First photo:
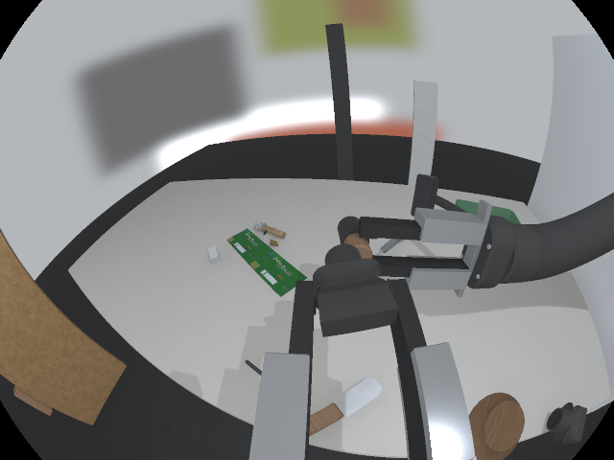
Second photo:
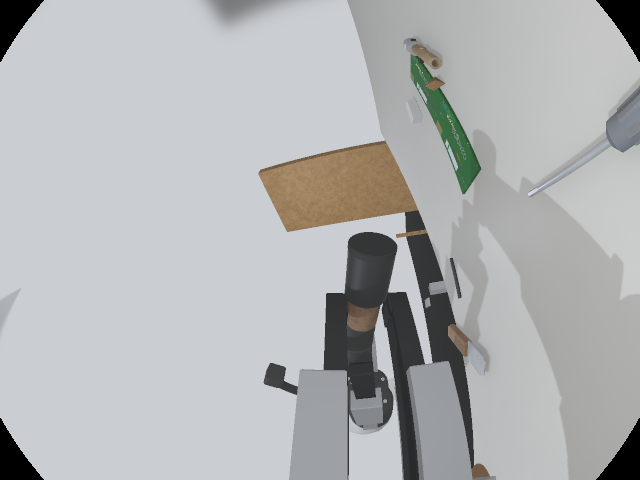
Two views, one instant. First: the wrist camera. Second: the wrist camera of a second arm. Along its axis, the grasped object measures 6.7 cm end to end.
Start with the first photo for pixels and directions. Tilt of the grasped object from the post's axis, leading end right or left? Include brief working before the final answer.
Leading end at (342, 259)
50 mm back along its center line: (354, 303)
If it were straight, that would be at (349, 298)
The difference has a component of 3.8 px right
At about 1.57 px/mm, that's 3.8 / 1.57 = 2.4 mm
Its back end leans asin(2.4 / 50) = 3° that way, so its leading end points left
Final answer: Left

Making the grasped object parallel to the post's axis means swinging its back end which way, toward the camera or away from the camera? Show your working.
Leading end at (342, 259)
50 mm back along its center line: (354, 303)
If it were straight, that would be at (349, 298)
The difference has a component of 6.3 px away from the camera
At about 1.14 px/mm, that's 6.3 / 1.14 = 5.5 mm
Its back end leans asin(5.5 / 50) = 6° that way, so its leading end points toward the camera
Final answer: Toward

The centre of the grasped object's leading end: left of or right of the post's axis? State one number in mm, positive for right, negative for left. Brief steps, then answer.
Leading end at (342, 259), post at (360, 257)
Gap along the axis ≈ 3.3 mm
Pushed straight on, it lands at (342, 257)
Its miss has a component of 17.2 px left
Scale that way ≈ 1.18 px/mm
Offset = 17.2 / 1.18 = 14.6 mm
Final answer: -14.6

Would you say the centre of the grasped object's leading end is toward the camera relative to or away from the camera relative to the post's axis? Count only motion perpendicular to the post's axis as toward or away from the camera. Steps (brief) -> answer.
The first photo: leading end at (342, 259), post at (360, 257)
The second photo: leading end at (358, 309), post at (360, 321)
Let g be the gap along the axis, d the offset away from the first photo's camera, and s the offset to the right in the first photo
s ≈ -14.5 mm
In the first photo it looks -3.5 mm out along the axis: 0.52 g + 0.85 d + 0.06 s = -3.5
In the second photo it looks -9.0 mm out along the axis: 0.66 g + 0.07 d + 0.75 s = -9.0
Solving: g = 3.4 mm, d = -5.2 mm
Final answer: Toward
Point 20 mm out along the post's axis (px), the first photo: (364, 270)
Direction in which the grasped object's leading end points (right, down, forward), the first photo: [-0.03, -0.47, 0.88]
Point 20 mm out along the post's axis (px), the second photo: (357, 337)
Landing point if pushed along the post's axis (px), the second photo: (358, 306)
